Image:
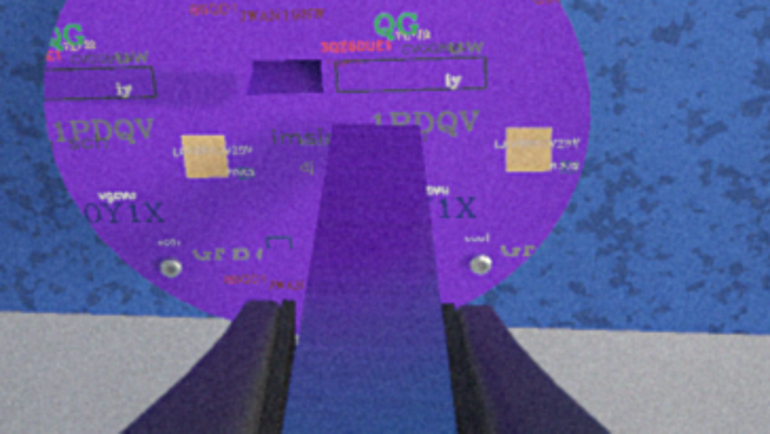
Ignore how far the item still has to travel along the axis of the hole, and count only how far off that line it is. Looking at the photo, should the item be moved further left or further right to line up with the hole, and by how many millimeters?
Further left, 19 mm

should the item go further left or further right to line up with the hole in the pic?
further left

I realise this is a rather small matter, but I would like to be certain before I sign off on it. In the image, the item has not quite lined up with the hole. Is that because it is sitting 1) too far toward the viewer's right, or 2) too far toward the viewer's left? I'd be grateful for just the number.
1

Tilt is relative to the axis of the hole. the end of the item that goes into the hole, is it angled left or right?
right

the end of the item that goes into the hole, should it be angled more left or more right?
left

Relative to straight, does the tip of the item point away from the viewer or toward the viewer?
away
